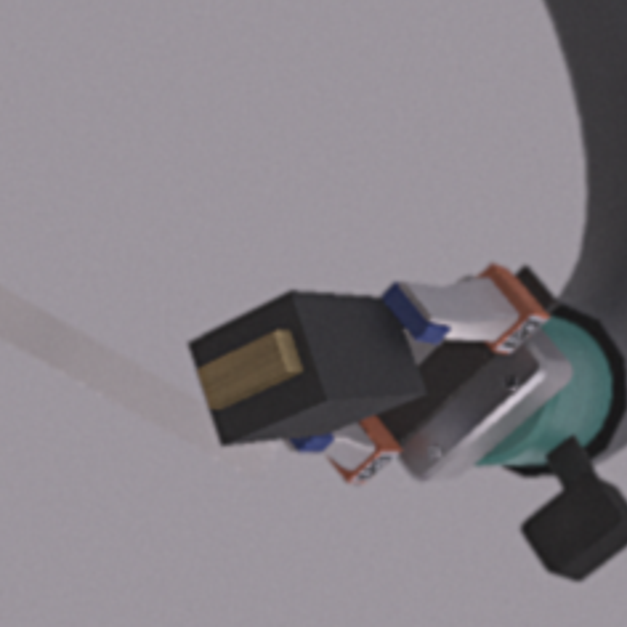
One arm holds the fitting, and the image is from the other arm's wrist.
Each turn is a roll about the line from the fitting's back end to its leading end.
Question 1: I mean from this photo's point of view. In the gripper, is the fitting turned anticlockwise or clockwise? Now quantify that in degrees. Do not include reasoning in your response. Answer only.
clockwise, 20.8°

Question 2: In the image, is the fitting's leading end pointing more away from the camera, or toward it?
toward
